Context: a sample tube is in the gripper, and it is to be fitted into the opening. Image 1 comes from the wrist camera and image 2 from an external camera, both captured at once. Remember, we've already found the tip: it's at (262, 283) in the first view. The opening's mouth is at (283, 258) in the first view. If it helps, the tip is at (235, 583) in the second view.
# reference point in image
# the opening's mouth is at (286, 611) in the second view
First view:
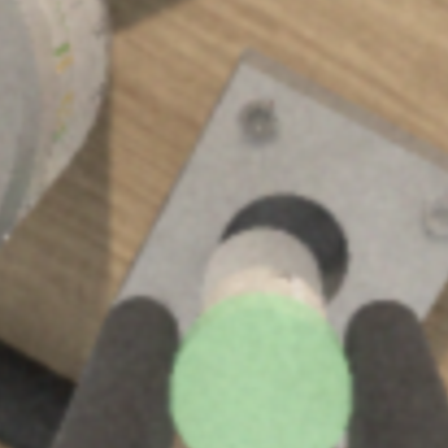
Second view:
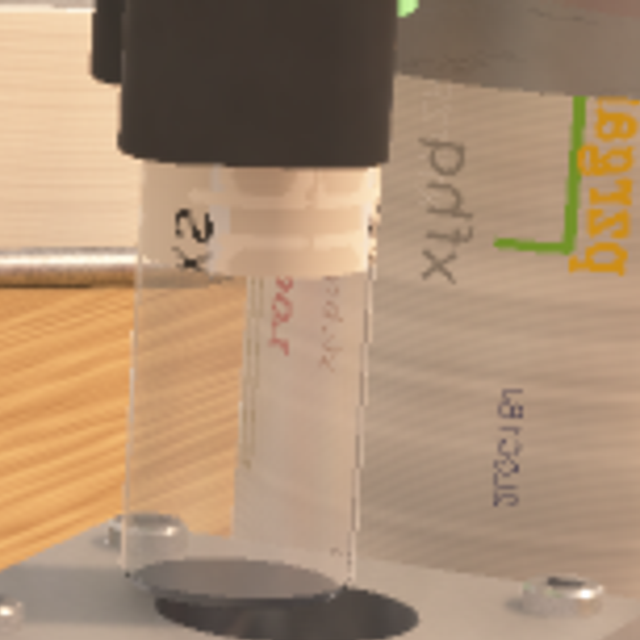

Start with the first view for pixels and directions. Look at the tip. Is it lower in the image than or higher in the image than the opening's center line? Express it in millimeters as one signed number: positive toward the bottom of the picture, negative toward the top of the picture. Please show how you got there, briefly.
Tip at (262, 283), opening at (283, 258)
Gap along the axis ≈ 1.2 mm
Pushed straight in, it lands at (262, 281)
Its miss has a component of 23.5 px toward the bottom of the picture
Scale that way ≈ 6.84 px/mm
Offset = 23.5 / 6.84 = 3.4 mm
Answer: 3.4

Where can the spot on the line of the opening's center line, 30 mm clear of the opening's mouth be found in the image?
(285, 317)

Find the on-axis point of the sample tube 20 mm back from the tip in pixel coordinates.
(261, 323)

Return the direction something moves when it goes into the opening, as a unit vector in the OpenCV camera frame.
[0.07, -0.30, 0.95]

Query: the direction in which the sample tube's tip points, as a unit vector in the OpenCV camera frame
[0.07, -0.30, 0.95]

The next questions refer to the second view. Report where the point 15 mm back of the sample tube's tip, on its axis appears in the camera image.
(248, 373)

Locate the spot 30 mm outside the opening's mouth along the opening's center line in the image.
(313, 186)

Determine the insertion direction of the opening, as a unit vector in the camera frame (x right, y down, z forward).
[-0.04, 0.94, 0.33]

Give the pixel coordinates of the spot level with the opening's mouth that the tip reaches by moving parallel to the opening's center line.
(234, 599)
